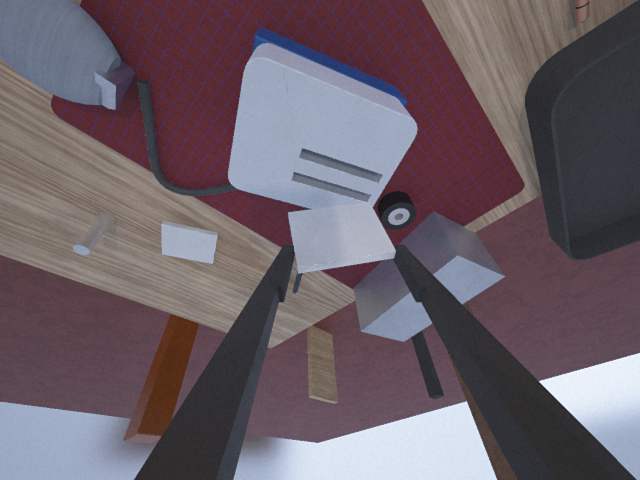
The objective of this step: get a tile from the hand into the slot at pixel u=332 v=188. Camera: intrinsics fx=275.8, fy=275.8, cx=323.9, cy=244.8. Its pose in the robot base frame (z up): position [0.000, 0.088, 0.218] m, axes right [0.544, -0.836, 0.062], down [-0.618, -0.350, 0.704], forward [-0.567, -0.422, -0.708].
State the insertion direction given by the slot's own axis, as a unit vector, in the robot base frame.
[0.00, 0.00, -1.00]

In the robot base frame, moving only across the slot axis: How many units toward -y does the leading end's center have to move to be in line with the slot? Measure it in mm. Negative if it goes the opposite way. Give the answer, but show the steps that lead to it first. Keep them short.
Move to the right ≈ 3.9 mm, along [0.65, -0.76, 0.00]
Move away from the viewer ≈ -7.6 mm, along [-0.76, -0.65, 0.00]
y: 3.9 × -0.76 + -7.6 × -0.65 = 2.0 mm
Final answer: -2.0

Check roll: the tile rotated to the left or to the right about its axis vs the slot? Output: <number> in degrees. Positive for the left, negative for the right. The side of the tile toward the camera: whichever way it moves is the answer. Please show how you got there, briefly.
Across its leading end, its midline runs from (288, 215) to (368, 204)
Matched to the slot, that would run from (289, 202) to (364, 216)
So it's rolled about 22° to the left
Final answer: 22

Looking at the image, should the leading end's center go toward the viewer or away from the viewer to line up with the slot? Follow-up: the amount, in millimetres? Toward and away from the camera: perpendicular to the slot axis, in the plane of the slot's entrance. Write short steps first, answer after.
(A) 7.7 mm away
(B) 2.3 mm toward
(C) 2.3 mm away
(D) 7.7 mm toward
Leading end at (329, 210), slot at (332, 188)
Gap along the axis ≈ 12.0 mm
Pushed straight in, it lands at (328, 198)
Its miss has a component of 9.9 px away from the viewer
Scale that way ≈ 1.29 px/mm
Offset = 9.9 / 1.29 = 7.7 mm
Final answer: D

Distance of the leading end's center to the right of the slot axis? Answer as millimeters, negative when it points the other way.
-3.9

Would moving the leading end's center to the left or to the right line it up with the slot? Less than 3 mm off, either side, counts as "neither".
Right

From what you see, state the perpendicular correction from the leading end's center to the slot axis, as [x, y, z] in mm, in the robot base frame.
[8.3, 2.0, 0.0]

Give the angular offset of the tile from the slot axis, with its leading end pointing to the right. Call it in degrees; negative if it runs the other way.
-8

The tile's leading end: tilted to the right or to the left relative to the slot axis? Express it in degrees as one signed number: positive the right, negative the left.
-8
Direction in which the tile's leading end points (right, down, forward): [-0.20, -0.68, 0.70]
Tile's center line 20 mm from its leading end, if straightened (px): (331, 231)
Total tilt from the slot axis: 8 degrees
